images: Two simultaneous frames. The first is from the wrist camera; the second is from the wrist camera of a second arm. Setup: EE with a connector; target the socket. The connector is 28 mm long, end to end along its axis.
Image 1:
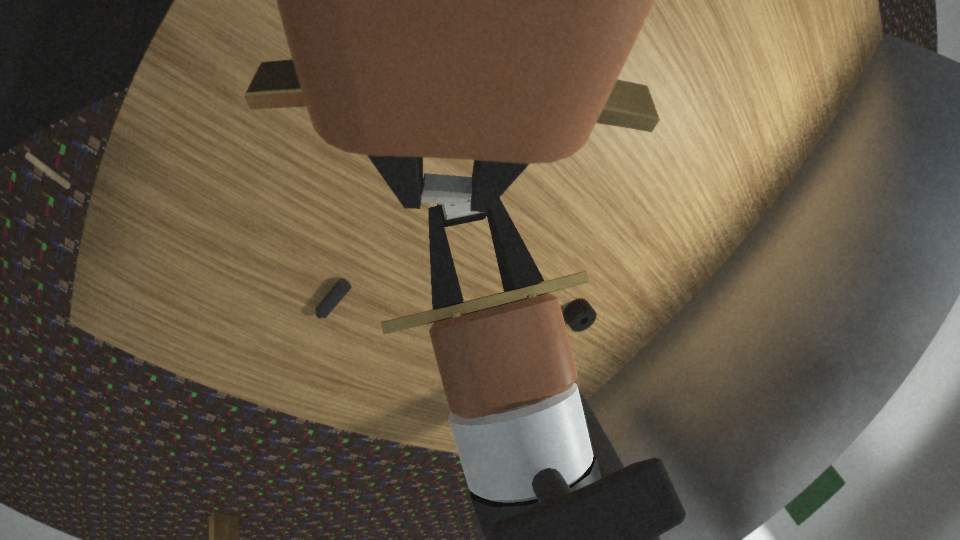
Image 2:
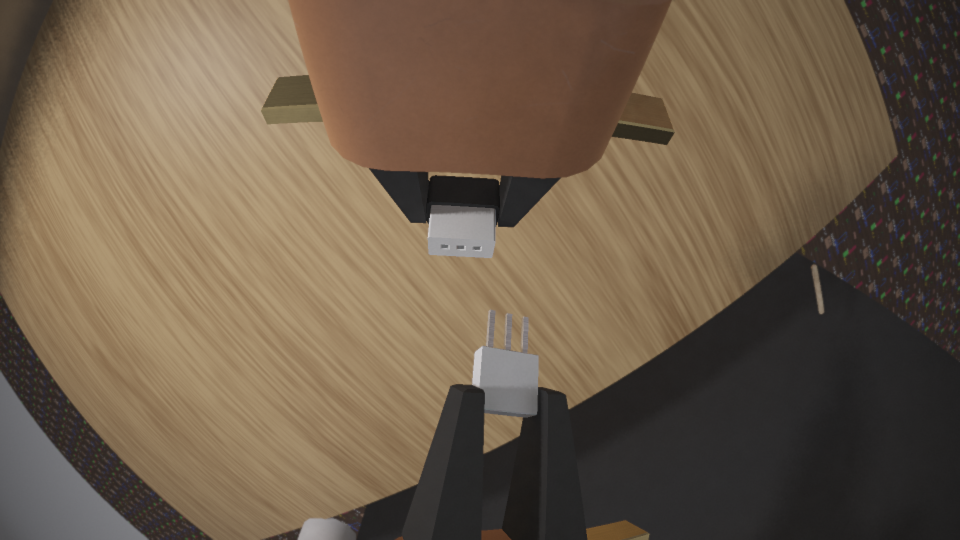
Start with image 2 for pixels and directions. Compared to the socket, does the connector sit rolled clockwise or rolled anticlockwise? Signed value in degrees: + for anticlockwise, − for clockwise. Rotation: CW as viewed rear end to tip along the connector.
-15

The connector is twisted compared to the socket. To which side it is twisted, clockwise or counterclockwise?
Clockwise

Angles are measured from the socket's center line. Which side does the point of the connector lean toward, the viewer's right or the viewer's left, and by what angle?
The viewer's right, 3°

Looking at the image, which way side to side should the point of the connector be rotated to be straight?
Left

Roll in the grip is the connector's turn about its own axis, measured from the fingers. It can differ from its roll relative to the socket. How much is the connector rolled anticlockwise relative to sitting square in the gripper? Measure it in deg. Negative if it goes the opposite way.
0

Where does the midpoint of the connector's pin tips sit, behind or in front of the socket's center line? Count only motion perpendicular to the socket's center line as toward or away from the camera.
In front

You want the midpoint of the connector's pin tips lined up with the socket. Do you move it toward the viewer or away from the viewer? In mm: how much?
Away, 3.5 mm

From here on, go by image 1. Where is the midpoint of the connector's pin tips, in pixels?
(439, 203)

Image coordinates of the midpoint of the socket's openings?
(466, 199)

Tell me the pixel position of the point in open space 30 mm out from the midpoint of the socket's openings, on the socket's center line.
(473, 181)

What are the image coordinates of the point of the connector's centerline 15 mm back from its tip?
(444, 193)

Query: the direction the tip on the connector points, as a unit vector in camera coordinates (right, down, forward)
[-0.21, 0.08, 0.97]

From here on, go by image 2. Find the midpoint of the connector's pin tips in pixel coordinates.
(508, 314)

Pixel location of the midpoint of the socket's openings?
(461, 247)

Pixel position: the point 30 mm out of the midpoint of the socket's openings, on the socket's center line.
(457, 338)

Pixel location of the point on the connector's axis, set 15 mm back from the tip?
(506, 365)

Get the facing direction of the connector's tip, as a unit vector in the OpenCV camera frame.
[0.07, -0.87, 0.50]

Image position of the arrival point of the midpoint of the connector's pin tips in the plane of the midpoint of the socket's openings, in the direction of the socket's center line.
(507, 242)

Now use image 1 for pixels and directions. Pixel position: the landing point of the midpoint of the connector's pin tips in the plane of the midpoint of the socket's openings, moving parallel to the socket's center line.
(438, 215)

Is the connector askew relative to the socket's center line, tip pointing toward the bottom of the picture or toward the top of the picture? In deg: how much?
0 deg

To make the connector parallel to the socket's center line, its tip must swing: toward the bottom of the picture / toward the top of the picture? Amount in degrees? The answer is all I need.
0 deg
